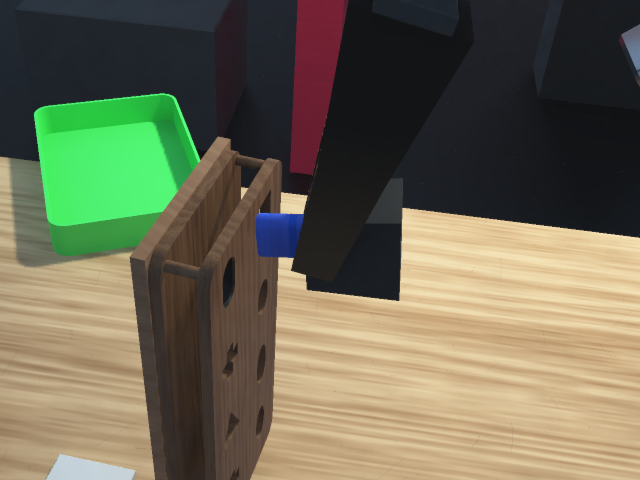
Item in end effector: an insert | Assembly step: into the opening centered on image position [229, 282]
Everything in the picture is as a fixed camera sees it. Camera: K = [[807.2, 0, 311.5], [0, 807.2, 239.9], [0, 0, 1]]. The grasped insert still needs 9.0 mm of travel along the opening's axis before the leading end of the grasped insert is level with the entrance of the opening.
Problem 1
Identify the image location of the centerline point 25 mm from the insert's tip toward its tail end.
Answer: (319, 236)

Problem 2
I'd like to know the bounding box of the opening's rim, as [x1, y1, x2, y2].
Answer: [223, 258, 234, 305]

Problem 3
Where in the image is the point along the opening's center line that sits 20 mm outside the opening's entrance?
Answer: (274, 293)

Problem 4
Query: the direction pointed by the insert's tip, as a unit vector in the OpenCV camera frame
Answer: [-0.99, -0.03, 0.12]

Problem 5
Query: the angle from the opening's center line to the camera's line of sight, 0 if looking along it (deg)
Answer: 74

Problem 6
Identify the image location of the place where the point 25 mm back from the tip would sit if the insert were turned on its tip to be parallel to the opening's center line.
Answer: (317, 248)

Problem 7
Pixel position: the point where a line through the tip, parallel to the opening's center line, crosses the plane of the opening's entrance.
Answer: (237, 230)

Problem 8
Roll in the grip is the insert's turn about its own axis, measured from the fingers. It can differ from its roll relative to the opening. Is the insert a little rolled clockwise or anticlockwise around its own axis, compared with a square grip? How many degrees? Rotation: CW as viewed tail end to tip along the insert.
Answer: 0°

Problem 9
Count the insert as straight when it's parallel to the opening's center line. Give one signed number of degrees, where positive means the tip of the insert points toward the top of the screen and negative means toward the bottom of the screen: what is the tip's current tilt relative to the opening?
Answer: -11

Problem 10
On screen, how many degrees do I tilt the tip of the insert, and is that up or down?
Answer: 11°, up

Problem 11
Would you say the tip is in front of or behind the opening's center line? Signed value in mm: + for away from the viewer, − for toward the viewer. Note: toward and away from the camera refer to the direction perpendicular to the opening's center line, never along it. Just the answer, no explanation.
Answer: -5.5

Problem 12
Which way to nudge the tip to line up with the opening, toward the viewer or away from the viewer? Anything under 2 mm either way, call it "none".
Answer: away

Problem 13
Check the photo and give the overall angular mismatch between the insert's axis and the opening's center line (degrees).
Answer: 11
